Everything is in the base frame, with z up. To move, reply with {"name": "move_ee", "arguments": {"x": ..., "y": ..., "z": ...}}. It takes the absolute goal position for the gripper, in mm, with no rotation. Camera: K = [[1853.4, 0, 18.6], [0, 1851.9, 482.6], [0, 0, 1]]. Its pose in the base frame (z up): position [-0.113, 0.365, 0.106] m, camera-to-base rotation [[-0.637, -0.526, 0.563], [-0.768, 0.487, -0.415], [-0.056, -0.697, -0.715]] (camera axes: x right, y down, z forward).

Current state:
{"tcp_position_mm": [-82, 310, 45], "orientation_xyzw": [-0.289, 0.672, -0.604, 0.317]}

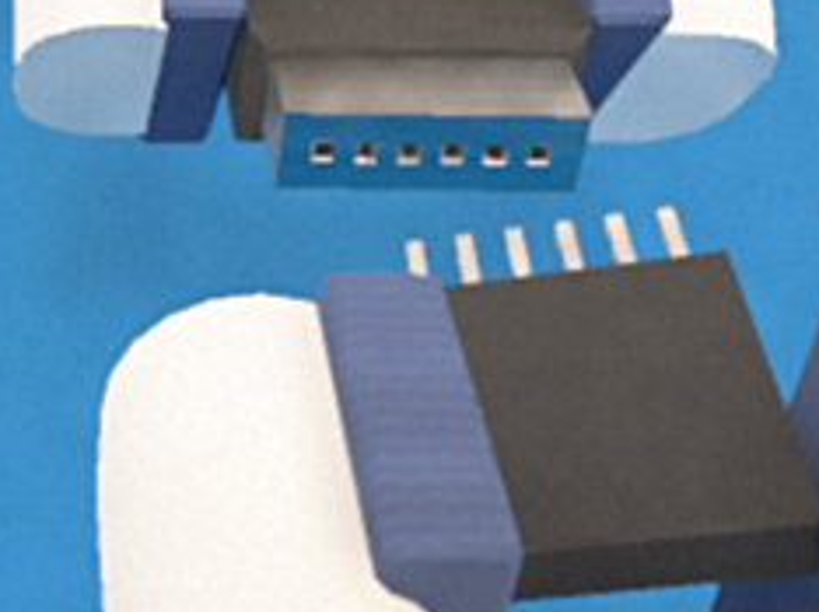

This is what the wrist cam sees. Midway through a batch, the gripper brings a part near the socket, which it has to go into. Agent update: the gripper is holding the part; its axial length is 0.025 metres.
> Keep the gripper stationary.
{"name": "move_ee", "arguments": {"x": -82, "y": 310, "z": 45}}
